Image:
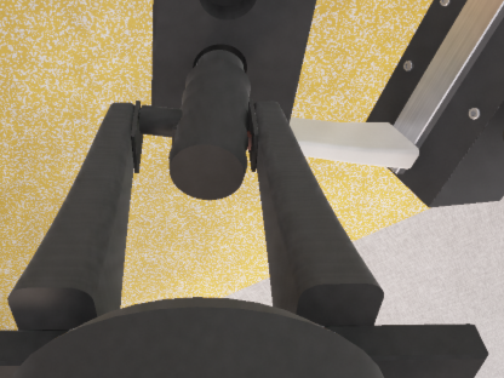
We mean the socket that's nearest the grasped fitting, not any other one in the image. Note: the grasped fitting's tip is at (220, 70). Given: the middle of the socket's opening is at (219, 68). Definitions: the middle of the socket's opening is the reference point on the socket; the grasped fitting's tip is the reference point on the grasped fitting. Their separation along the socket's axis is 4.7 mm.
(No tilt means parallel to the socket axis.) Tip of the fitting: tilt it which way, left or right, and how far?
6° to the left
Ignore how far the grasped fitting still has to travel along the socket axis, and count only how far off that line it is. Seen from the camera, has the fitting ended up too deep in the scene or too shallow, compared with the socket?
Too shallow
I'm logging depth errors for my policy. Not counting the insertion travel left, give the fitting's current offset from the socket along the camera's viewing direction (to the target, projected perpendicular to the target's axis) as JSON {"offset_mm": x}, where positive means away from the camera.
{"offset_mm": -2}
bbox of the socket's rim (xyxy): [192, 44, 247, 91]
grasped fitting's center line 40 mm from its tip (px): (209, 152)
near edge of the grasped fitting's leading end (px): (218, 49)
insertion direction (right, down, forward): [-0.01, -0.61, 0.79]
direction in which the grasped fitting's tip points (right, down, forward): [0.10, -0.61, 0.79]
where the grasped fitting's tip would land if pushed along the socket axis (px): (219, 62)
